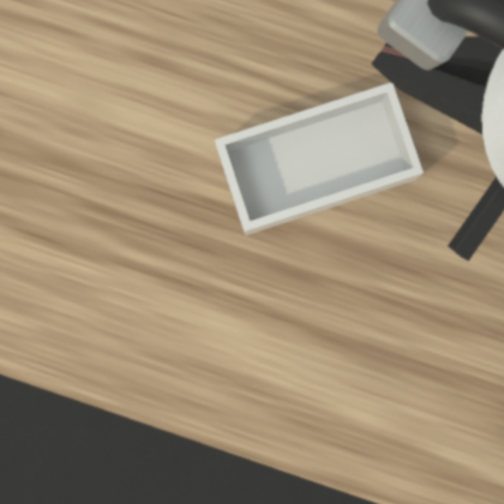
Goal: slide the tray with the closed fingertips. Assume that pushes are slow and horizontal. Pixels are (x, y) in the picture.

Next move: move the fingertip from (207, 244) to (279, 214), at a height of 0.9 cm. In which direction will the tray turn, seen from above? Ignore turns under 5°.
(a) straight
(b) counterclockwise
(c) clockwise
b
